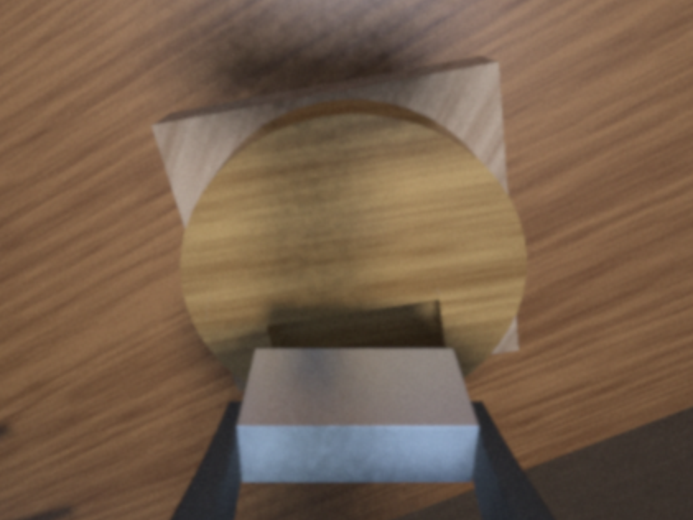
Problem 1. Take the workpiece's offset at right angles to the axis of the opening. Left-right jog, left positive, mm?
-2 mm

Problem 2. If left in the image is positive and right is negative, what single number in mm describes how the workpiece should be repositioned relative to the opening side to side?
-2 mm

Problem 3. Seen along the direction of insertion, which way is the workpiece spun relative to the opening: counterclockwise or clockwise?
It's spun clockwise.

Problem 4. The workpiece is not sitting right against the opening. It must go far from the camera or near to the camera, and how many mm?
Far from the camera, by 15 mm.

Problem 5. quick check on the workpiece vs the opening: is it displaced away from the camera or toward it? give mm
toward the camera, 15 mm

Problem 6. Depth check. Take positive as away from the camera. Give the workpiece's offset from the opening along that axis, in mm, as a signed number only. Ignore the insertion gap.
-15
